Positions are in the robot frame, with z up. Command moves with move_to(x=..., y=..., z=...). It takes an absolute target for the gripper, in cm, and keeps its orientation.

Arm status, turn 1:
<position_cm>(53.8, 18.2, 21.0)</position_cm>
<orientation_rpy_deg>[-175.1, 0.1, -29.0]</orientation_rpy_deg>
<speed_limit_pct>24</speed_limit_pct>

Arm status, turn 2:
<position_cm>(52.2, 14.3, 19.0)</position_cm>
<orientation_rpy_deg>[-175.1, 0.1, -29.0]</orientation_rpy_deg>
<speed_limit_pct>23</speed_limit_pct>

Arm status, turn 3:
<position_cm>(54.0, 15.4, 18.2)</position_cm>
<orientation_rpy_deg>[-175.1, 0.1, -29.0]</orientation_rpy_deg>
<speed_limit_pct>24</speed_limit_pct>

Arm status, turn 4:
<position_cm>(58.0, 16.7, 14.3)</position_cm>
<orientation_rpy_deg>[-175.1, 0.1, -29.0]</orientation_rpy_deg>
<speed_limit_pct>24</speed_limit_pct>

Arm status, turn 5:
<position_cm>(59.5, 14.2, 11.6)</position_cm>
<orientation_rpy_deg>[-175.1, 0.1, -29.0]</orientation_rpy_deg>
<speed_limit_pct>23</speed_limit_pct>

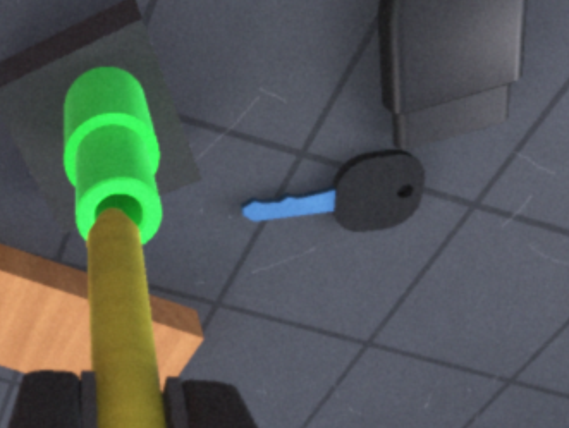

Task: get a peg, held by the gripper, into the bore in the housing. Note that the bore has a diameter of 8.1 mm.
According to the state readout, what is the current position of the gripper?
(59.5, 14.2, 11.6)
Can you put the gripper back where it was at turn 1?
move_to(x=53.8, y=18.2, z=21.0)
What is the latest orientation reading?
[-175.1, 0.1, -29.0]
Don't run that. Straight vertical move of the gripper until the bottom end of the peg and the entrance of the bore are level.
move_to(x=59.5, y=14.2, z=10.4)
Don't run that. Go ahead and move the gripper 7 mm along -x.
move_to(x=58.8, y=14.2, z=11.6)
